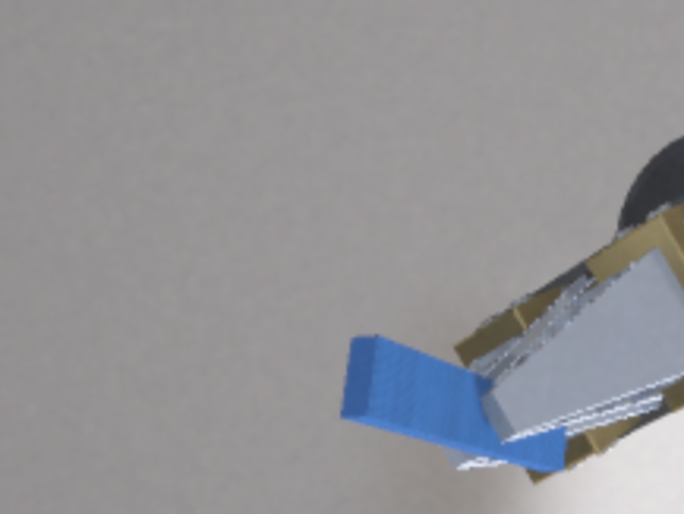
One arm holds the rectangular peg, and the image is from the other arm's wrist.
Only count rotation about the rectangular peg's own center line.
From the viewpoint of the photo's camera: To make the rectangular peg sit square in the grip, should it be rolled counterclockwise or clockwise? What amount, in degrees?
Counterclockwise, 18°
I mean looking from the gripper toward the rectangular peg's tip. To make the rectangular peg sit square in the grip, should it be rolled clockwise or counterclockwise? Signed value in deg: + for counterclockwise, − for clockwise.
-18
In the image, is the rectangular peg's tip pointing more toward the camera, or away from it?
Toward
